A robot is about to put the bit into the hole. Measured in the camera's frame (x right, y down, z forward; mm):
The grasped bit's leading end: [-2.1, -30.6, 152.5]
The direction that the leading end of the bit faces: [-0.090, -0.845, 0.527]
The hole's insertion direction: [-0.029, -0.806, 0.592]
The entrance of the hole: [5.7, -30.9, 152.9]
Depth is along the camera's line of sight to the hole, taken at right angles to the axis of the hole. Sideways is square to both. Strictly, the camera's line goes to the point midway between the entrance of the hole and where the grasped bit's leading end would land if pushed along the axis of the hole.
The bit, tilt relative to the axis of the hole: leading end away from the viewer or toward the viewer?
Toward
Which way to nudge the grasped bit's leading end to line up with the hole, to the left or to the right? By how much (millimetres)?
7.8 mm right
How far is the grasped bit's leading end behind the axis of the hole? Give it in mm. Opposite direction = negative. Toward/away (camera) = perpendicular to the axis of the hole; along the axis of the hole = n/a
-0.5
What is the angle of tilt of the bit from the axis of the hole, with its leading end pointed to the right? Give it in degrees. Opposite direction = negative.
-3
